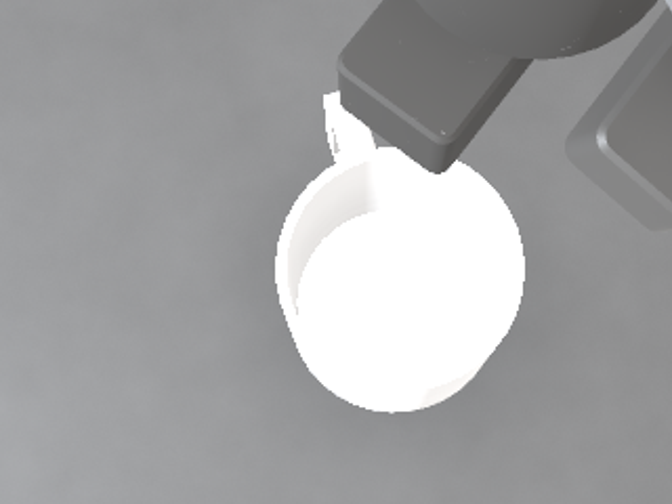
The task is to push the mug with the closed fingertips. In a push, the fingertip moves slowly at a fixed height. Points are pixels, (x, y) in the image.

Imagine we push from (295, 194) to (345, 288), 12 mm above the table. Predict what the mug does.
It slides, and turns counterclockwise by about 20° (seen from above).
